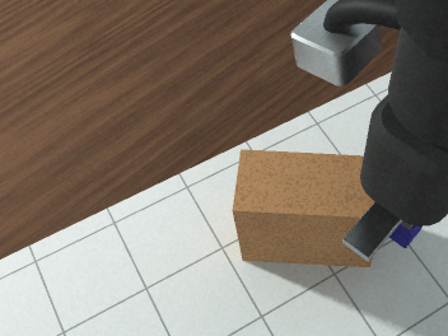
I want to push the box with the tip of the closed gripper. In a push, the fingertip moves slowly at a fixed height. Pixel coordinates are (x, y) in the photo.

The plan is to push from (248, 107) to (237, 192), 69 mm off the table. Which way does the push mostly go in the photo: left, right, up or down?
down

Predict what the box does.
It slides, and turns counterclockwise by about 30° (seen from above).
